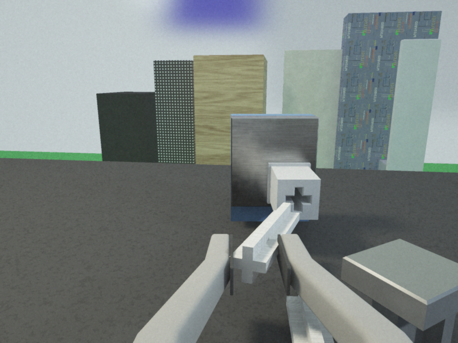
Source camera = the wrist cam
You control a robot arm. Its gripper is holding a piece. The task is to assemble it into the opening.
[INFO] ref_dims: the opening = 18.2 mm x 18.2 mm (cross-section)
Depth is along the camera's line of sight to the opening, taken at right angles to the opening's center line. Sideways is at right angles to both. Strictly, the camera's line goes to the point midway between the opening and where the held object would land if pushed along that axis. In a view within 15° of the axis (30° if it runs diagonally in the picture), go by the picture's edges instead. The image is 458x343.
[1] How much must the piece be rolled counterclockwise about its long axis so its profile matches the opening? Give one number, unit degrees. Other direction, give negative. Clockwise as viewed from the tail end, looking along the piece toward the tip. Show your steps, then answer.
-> Across its tip, its midline runs from [274, 213] to [299, 216]
Matched to the opening, that would run from [274, 213] to [299, 216]
So it's rolled about 0°
Answer: 0
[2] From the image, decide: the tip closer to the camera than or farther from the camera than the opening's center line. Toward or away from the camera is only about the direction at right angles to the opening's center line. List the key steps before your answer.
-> Tip at [286, 215], opening at [298, 200]
Gap along the axis ≈ 9.8 mm
Pushed straight in, it lands at [284, 210]
Its miss has a component of 3.2 px farther from the camera
Scale that way ≈ 1.29 px/mm
Offset = 3.2 / 1.29 = 2.5 mm
Answer: farther
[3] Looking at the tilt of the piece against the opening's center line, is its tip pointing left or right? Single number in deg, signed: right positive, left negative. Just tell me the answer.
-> 16
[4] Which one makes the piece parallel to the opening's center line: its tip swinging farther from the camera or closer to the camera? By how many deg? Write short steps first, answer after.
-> Tip at [286, 215]
50 mm back along its center line: [268, 237]
If it were straight, that would be at [300, 247]
The difference has a component of 20.0 px closer to the camera
At about 1.62 px/mm, that's 20.0 / 1.62 = 12.3 mm
Its tail end leans asin(12.3 / 50) = 14° that way, so its tip points farther from the camera
Answer: closer, 14°
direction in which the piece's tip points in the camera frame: [0.35, -0.14, 0.92]
